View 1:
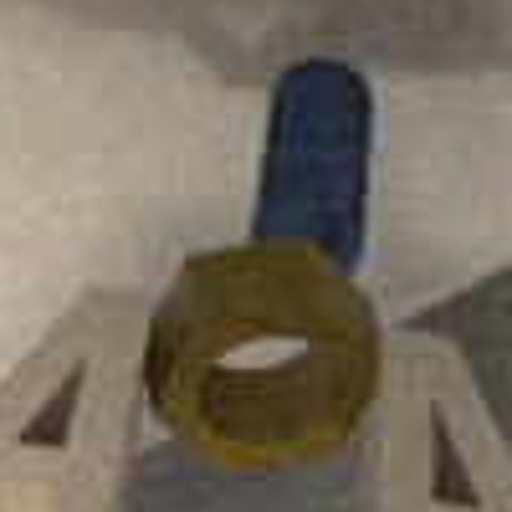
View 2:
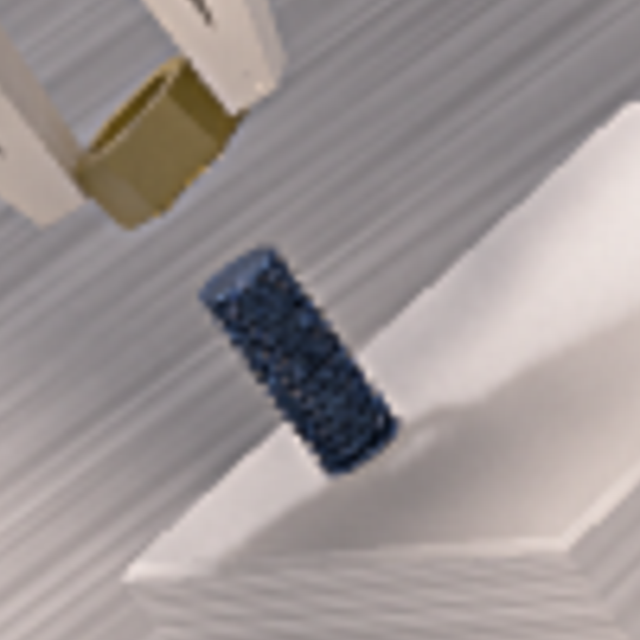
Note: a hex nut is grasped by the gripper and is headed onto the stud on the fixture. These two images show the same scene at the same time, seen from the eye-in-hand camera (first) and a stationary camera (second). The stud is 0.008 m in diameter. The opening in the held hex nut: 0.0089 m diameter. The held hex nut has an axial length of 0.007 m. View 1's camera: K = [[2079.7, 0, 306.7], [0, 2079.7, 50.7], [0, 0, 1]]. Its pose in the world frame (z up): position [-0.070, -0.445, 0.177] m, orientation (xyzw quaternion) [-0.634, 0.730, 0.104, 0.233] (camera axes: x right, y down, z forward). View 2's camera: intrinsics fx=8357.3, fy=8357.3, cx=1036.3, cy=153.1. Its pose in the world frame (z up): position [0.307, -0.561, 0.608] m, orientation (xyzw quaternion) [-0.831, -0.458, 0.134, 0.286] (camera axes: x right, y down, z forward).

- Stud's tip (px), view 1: [305, 251]
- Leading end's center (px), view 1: [256, 317]
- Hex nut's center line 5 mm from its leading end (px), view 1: [266, 371]
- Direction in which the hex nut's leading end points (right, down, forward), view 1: [-0.15, -0.57, 0.81]
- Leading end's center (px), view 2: [191, 168]
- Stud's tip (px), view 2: [235, 272]
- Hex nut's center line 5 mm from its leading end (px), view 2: [146, 127]
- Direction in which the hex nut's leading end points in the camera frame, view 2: [0.71, 0.67, 0.23]
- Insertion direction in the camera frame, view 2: [0.54, 0.79, 0.30]
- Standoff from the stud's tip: 10.0 mm
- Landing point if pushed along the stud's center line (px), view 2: [260, 264]
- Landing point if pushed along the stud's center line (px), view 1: [269, 223]
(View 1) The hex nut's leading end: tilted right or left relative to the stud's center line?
Left
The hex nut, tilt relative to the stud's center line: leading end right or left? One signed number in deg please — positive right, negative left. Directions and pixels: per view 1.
-13
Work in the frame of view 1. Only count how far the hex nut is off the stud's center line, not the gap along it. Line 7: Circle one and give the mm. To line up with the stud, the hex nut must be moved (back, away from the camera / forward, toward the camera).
Back, away from the camera, 2.0 mm
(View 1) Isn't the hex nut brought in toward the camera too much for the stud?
Yes
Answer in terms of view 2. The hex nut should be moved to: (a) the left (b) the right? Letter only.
a
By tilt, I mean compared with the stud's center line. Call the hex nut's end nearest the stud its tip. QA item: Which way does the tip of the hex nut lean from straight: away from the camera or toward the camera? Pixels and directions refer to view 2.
The tip leans 5° toward the camera.
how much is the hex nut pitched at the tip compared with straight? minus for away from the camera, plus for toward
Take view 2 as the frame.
+5°
